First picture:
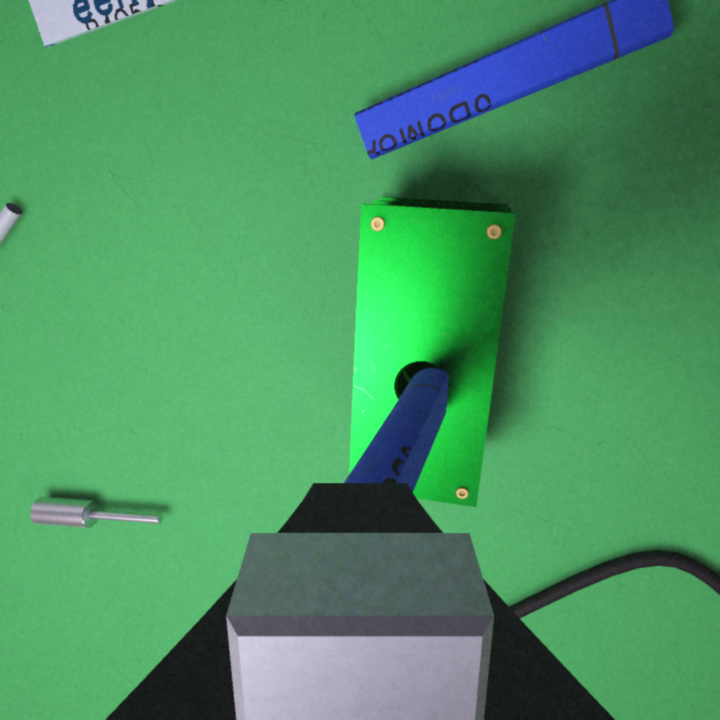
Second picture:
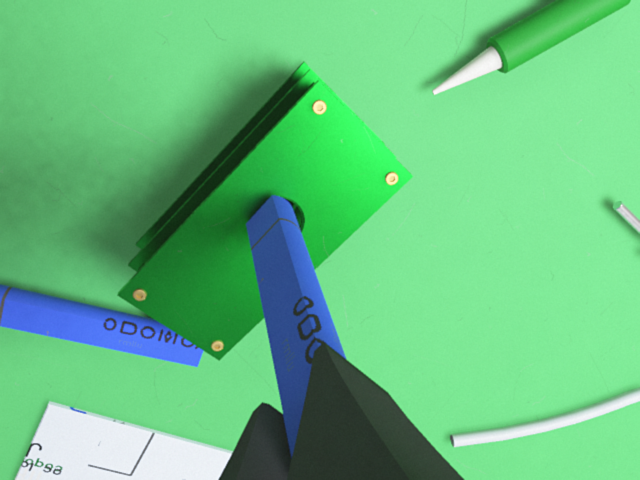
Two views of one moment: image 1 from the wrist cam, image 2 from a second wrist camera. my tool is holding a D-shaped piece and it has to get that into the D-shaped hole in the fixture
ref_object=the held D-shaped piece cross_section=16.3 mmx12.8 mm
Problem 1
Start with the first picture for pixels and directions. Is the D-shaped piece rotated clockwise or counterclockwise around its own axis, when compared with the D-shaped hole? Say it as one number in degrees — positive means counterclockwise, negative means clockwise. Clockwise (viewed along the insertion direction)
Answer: 3

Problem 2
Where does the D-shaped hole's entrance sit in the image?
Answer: (421,387)

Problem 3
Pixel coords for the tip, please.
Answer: (433,391)

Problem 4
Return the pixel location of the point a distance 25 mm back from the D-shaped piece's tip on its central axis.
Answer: (417,422)

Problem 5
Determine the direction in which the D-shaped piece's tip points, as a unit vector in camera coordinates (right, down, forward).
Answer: [0.30, -0.30, 0.91]

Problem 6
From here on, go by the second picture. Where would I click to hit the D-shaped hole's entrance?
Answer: (277,221)

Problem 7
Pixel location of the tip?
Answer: (269,217)

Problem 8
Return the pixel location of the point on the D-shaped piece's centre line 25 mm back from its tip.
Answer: (280,257)

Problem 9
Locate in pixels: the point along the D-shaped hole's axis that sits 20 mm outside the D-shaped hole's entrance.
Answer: (282,248)

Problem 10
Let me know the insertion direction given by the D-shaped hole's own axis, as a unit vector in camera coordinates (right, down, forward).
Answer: [-0.14, -0.44, 0.89]

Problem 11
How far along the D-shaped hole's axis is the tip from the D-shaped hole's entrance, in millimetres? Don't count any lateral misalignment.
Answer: 2.5 mm

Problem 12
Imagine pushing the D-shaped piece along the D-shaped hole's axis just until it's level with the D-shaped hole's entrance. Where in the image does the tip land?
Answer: (269,214)

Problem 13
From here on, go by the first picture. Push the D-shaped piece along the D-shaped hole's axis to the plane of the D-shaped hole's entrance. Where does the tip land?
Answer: (433,389)

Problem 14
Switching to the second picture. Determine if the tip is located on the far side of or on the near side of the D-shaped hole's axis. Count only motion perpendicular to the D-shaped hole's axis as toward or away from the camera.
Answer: near side
